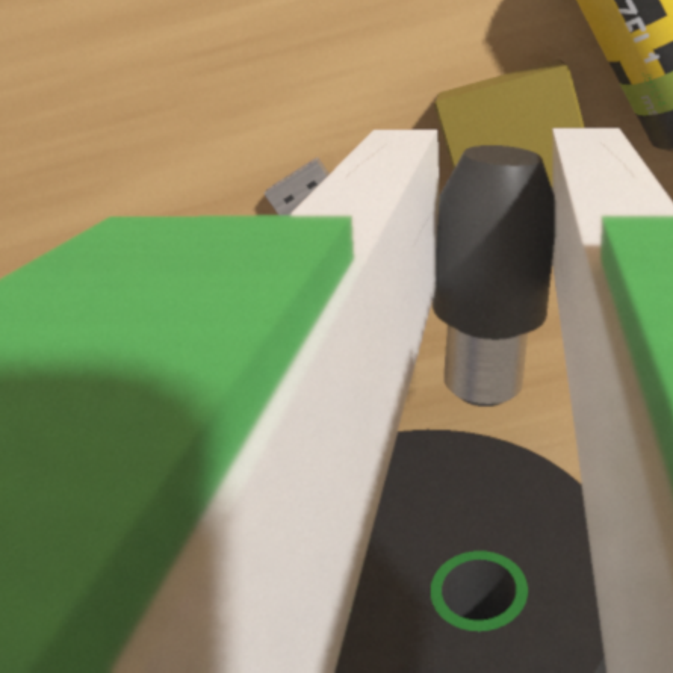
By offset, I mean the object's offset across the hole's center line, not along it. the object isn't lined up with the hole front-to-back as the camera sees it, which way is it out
forward, toward the camera
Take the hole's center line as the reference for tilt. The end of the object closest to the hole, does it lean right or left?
It leans left.
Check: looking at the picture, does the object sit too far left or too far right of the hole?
Too far right
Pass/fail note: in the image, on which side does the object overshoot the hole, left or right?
Right
